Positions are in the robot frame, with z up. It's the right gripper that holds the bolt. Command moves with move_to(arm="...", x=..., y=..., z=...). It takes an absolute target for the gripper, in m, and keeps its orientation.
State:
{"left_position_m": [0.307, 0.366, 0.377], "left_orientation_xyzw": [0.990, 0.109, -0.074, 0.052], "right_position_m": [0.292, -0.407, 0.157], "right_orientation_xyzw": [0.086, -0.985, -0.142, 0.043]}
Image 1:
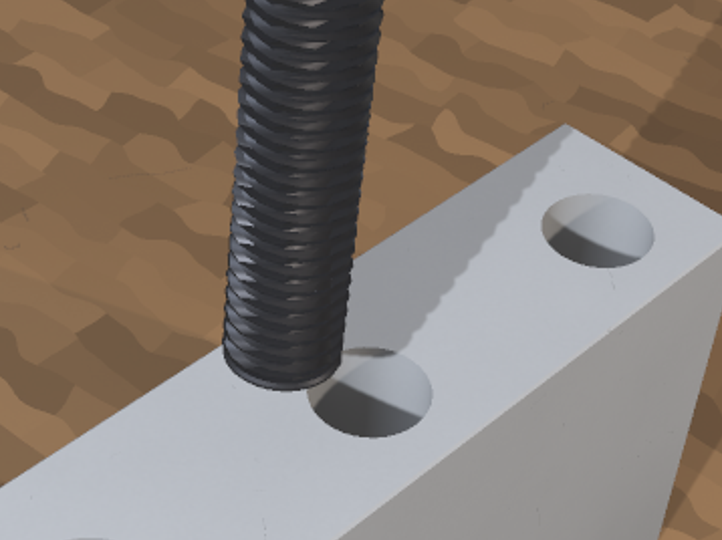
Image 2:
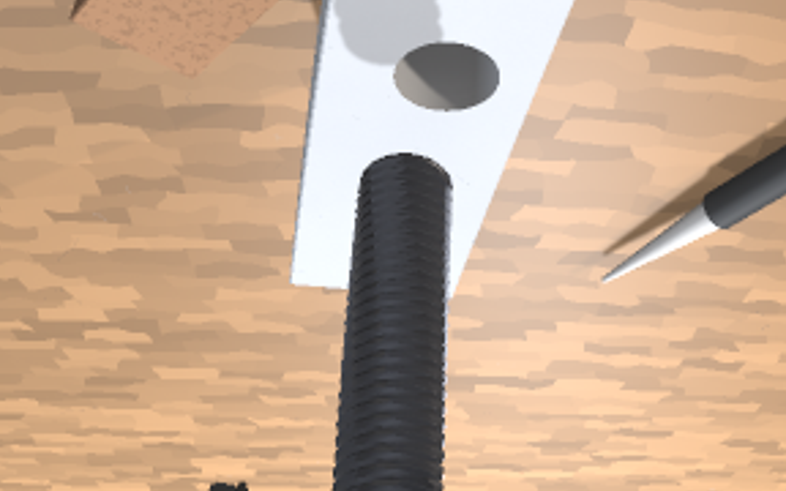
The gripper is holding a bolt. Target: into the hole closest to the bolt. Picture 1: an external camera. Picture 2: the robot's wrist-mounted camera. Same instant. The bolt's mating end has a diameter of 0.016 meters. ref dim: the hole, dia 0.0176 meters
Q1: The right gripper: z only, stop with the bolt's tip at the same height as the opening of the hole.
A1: move_to(arm="right", x=0.292, y=-0.407, z=0.144)
